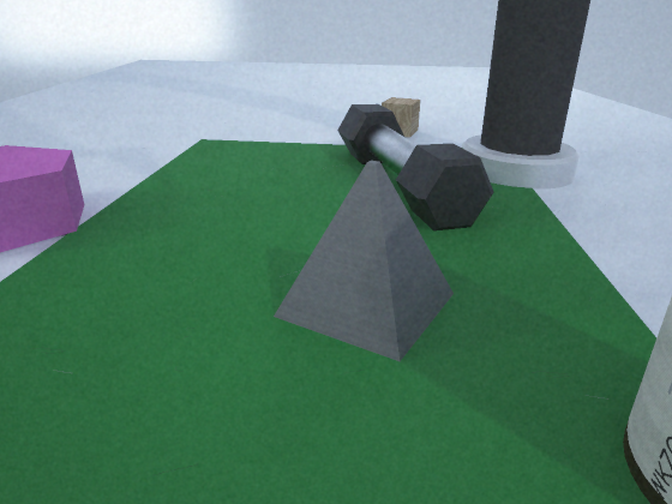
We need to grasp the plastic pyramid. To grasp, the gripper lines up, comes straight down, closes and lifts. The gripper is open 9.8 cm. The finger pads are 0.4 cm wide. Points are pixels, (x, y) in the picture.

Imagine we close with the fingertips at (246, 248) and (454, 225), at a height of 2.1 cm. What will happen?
It slips out as the fingers close.
